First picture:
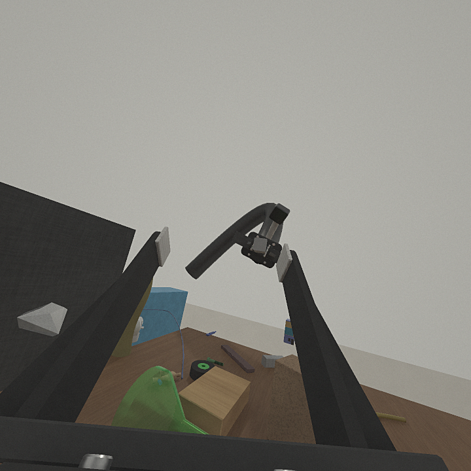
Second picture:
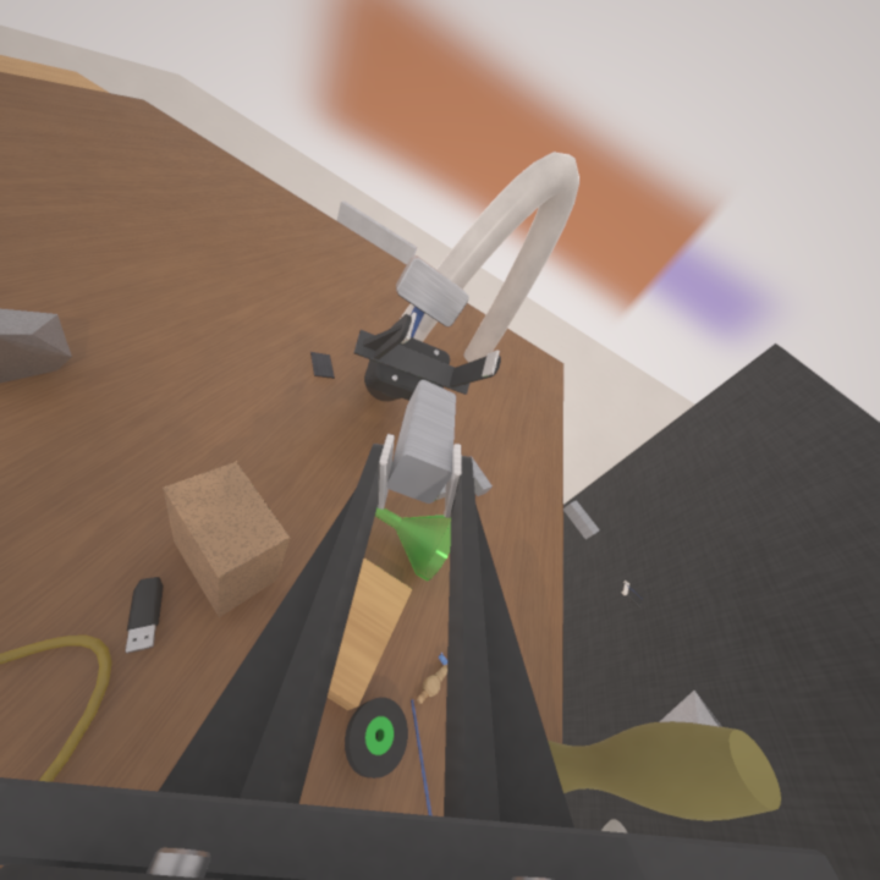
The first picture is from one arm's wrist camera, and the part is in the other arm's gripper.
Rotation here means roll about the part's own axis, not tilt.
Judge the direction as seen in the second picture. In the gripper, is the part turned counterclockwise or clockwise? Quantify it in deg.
Clockwise, 17.8 degrees

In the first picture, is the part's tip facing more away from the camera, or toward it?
Toward
